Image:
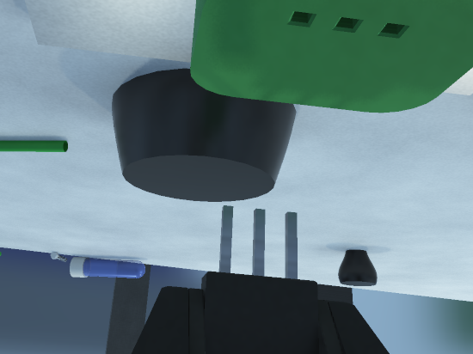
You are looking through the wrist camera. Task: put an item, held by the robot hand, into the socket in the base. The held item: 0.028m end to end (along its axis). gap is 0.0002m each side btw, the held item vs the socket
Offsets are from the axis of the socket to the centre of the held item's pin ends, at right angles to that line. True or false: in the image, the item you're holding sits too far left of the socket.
True
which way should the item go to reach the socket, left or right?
right
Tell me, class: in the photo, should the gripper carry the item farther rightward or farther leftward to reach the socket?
It should carry it farther rightward.
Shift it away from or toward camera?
Toward
